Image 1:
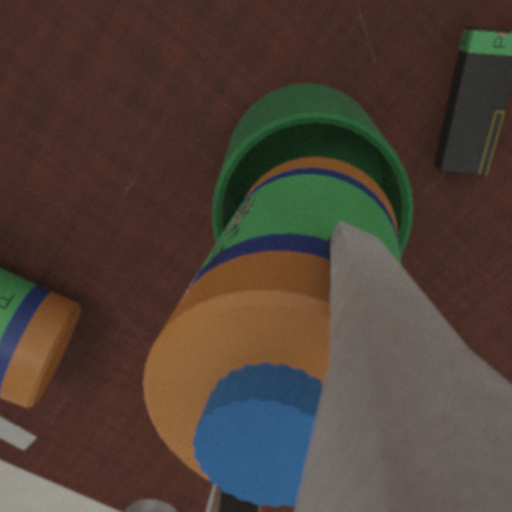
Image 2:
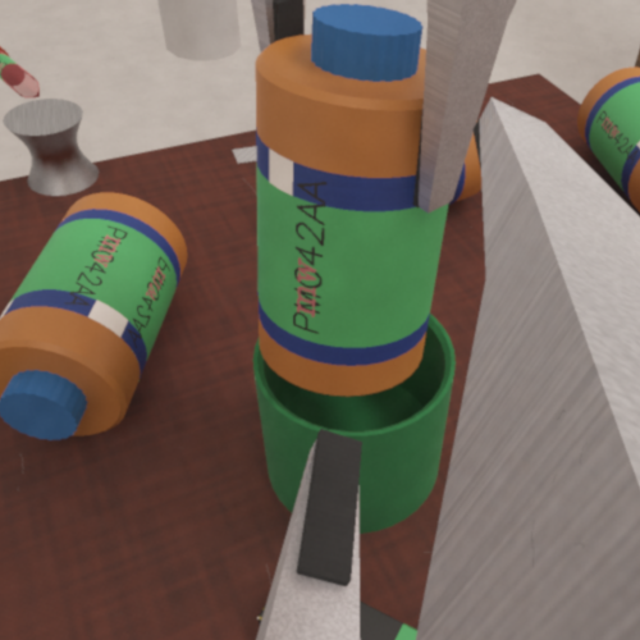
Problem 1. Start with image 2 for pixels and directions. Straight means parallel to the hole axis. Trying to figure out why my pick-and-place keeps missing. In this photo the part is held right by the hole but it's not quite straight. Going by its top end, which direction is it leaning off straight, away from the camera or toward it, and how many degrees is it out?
Away from the camera, 7.7°

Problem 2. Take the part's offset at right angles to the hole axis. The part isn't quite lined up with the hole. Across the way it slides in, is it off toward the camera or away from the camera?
away

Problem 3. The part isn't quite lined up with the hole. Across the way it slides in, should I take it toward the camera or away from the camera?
toward

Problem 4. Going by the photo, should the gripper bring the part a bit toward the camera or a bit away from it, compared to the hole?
A bit toward the camera, 1.1 mm.

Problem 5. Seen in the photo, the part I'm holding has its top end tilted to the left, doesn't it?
No

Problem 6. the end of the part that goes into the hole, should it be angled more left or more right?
right

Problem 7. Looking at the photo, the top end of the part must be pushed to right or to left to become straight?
left

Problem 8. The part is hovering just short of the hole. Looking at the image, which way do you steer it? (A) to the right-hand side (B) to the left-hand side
A
